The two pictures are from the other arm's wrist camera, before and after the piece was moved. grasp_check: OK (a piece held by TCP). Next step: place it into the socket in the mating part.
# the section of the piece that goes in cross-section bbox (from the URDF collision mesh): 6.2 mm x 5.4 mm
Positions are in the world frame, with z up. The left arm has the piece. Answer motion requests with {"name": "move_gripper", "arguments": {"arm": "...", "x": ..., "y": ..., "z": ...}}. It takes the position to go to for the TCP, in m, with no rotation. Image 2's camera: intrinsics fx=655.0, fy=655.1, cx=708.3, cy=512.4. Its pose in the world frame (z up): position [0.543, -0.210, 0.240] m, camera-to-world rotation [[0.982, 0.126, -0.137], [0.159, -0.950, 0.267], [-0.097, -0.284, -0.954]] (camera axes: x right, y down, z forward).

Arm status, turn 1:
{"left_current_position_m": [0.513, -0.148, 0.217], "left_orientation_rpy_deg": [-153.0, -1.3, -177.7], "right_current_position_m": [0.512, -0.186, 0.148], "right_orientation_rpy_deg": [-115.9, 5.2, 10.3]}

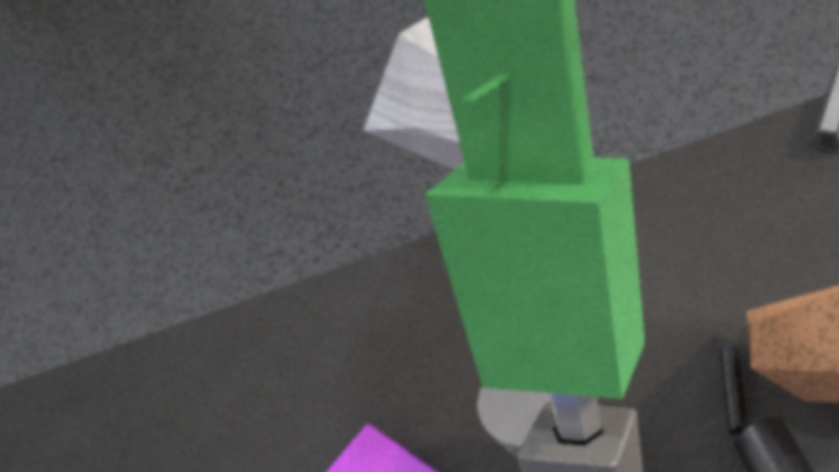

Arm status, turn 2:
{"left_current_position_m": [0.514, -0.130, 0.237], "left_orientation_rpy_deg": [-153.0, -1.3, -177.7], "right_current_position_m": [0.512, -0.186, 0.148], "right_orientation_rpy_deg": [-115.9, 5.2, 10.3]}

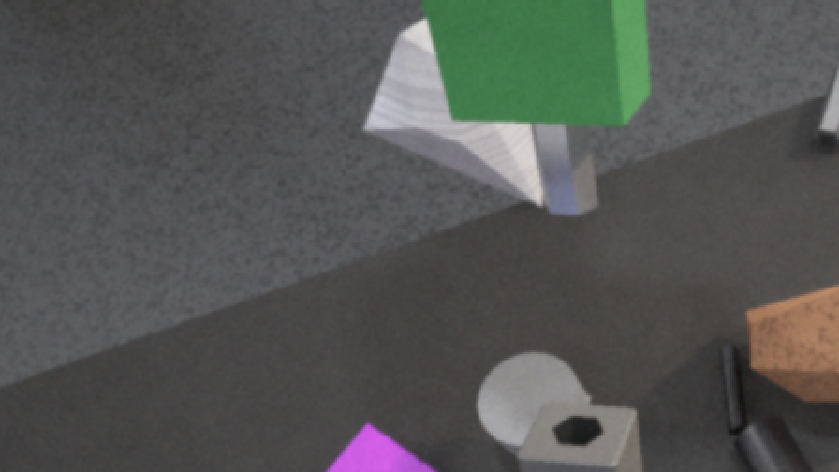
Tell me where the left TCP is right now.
[0.514, -0.130, 0.237]

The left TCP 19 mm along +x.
{"name": "move_gripper", "arguments": {"arm": "left", "x": 0.533, "y": -0.130, "z": 0.237}}
